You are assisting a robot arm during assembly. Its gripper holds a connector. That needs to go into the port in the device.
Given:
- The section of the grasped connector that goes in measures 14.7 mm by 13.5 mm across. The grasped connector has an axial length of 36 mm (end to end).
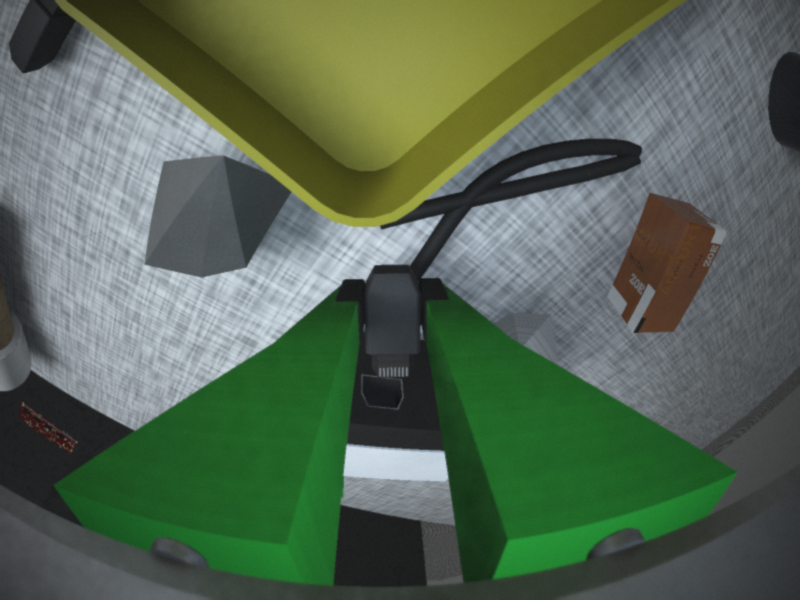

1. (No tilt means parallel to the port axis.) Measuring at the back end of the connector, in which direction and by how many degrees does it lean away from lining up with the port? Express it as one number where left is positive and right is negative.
+18°
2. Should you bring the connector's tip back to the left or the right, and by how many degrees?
The left, 18°
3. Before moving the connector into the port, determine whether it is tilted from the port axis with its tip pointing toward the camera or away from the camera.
toward
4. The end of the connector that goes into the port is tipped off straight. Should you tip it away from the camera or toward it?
away
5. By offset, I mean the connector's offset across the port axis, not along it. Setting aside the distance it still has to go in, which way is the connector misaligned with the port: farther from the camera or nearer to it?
Farther
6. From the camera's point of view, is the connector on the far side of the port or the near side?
The far side
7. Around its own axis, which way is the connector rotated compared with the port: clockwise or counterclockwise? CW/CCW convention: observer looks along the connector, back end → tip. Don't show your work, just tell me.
clockwise
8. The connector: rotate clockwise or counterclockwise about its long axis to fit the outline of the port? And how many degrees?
4° counterclockwise
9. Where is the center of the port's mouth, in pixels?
[382, 392]
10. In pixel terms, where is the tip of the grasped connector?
[393, 367]
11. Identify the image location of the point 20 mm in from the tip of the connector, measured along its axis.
[392, 315]
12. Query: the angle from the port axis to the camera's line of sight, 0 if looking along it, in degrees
40
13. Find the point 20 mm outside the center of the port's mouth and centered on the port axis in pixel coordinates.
[395, 356]
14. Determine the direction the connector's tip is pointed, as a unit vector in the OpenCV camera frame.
[0.01, 0.94, 0.35]
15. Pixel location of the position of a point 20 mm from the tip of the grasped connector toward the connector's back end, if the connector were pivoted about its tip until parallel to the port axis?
[408, 326]
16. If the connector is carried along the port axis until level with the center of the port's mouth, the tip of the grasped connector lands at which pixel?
[386, 387]
